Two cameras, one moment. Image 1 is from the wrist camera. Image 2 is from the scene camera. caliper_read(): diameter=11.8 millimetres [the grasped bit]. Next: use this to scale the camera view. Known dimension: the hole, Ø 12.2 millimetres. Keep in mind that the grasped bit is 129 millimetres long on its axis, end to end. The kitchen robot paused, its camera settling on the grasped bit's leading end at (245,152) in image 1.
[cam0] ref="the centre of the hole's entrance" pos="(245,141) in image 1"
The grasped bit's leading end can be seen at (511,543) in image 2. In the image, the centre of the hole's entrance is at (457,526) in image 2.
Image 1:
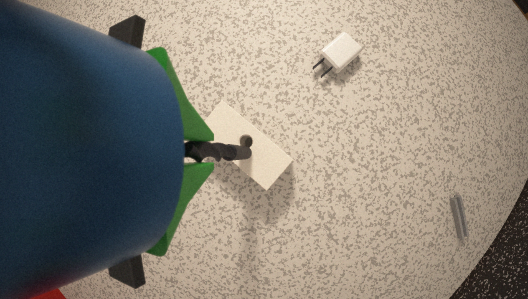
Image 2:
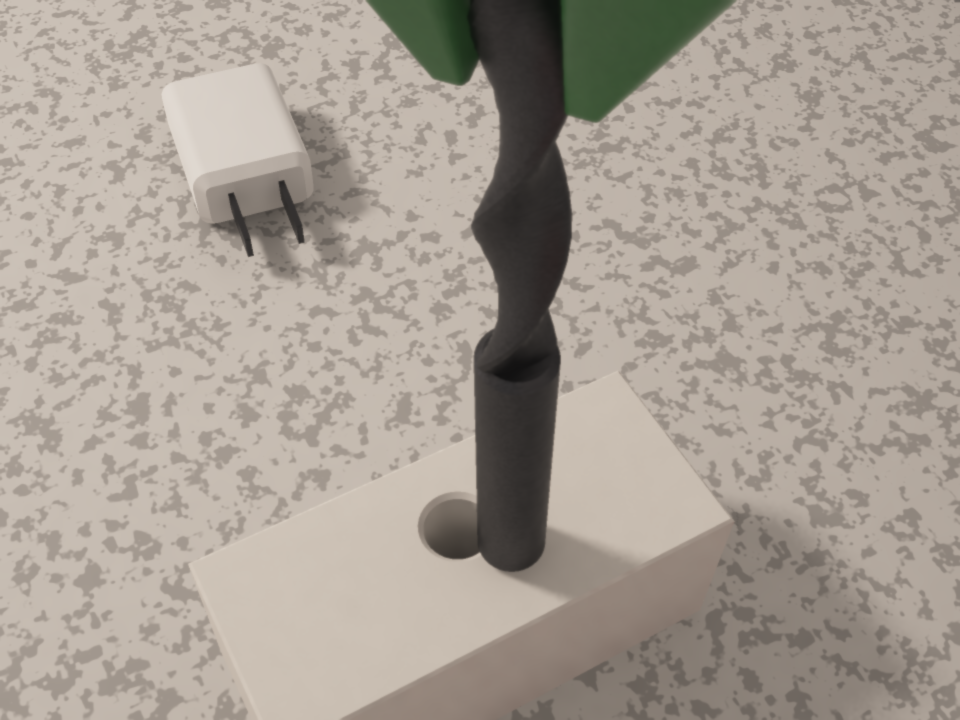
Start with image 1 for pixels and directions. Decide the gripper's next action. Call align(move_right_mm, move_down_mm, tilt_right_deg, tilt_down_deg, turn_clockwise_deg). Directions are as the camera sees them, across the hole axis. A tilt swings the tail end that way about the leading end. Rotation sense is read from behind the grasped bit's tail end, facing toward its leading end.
align(0.0, -10.0, 3, 1, 0)
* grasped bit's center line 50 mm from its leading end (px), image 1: (231,152)
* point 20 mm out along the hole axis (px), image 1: (242,141)
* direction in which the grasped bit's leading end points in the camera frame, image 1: [0.14, 0.01, 0.99]
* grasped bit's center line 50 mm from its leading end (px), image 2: (516,386)
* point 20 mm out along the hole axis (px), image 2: (458,465)
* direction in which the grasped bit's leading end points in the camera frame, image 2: [0.00, 0.56, 0.83]
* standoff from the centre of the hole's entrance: 0 mm
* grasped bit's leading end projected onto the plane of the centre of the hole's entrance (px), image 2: (511,544)
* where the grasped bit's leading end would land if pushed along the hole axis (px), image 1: (245,152)
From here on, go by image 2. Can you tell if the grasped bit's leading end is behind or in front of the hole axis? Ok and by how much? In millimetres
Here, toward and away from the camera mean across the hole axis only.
in front, 3 mm
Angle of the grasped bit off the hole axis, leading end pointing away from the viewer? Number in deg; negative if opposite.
3
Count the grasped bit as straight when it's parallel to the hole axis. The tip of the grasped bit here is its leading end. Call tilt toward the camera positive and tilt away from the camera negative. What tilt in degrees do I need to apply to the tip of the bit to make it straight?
+3°
